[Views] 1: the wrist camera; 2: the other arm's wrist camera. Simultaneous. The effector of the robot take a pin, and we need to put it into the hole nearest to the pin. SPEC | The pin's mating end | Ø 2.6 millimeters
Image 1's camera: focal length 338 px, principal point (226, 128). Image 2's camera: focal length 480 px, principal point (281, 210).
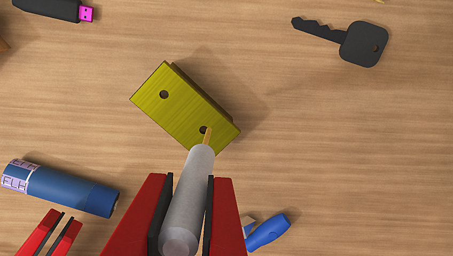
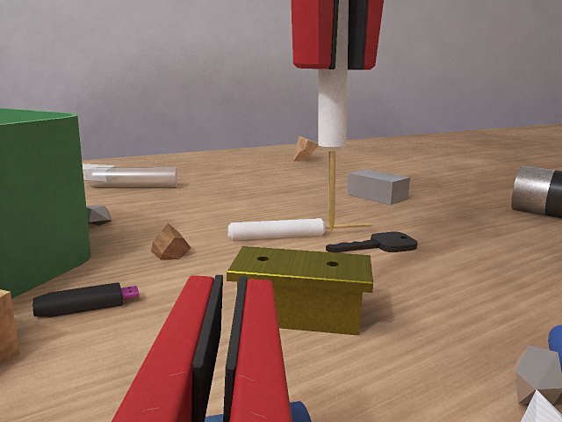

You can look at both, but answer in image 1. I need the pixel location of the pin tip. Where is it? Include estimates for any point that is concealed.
(209, 127)

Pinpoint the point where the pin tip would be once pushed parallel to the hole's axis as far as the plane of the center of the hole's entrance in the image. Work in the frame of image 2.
(330, 257)

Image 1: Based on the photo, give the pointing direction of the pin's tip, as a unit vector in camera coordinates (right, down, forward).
[0.04, -0.33, 0.94]

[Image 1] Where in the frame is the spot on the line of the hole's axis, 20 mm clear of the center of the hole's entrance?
(201, 144)

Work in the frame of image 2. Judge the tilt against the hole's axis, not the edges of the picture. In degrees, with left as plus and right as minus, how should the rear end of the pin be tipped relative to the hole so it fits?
-2.6°

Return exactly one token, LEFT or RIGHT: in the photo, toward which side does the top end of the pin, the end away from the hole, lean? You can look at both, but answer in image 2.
LEFT

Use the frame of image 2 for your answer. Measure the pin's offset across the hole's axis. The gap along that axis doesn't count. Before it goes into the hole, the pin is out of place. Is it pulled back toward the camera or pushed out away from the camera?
Pushed out

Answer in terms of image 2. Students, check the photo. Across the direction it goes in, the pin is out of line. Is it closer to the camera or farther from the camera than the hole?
Farther

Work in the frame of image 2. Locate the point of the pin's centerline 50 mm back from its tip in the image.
(332, 105)

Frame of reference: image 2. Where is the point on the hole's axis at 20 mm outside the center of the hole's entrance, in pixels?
(335, 215)

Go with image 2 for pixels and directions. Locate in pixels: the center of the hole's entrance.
(332, 263)

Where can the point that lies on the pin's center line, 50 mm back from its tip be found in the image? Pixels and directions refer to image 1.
(197, 172)

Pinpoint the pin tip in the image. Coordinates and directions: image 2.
(331, 231)

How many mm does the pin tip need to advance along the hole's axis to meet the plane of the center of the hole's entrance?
11 mm

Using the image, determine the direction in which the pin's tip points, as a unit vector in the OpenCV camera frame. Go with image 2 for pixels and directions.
[0.02, 0.95, 0.31]

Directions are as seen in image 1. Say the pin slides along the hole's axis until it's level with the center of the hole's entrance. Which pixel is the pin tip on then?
(210, 120)

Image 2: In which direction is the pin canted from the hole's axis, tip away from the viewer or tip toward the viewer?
Away

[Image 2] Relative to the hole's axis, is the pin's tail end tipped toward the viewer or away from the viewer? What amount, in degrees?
Toward, 1.8°

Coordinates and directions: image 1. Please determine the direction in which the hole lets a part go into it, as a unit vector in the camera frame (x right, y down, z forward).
[-0.01, -0.34, 0.94]

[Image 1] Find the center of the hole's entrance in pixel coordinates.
(203, 130)

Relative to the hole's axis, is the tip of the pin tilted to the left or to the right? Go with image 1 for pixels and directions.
Right

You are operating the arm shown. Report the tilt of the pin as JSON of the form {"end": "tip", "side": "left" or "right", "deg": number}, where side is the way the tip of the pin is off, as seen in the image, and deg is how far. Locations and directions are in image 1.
{"end": "tip", "side": "right", "deg": 3.1}

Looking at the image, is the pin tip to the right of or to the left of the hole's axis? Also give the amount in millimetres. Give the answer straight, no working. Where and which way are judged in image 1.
Right, 3 mm
